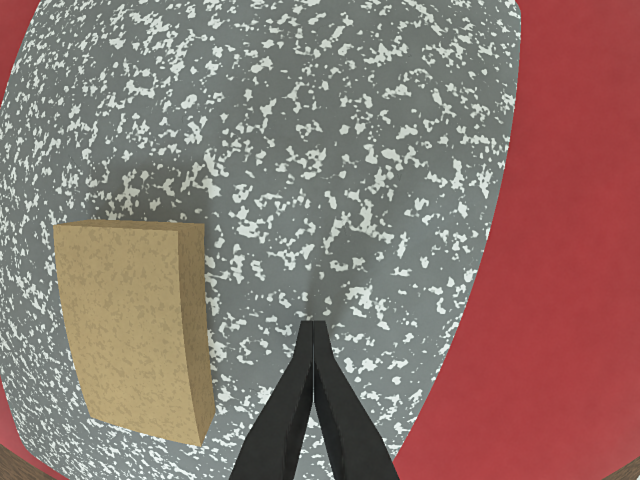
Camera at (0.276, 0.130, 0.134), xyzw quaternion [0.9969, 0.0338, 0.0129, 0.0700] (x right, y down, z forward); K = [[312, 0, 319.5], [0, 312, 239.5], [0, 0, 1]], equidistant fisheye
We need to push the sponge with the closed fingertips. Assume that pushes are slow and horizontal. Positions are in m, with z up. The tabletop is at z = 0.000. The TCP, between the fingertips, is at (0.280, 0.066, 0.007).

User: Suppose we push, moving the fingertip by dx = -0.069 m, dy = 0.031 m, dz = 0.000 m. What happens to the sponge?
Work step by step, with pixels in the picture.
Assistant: The push goes from (313, 341) to (164, 263).
In the picture, it goes mostly left.
The center of mass is at (134, 333). Projected to the push's height, it's at (141, 327).
The push's line passes above the center of mass.
Pushing left, above the center of mass, turns it counterclockwise.
Answer: It slides, and turns counterclockwise by about 20° (seen from above).

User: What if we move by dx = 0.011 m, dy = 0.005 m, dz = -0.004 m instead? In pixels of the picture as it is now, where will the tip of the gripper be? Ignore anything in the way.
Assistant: (337, 328)
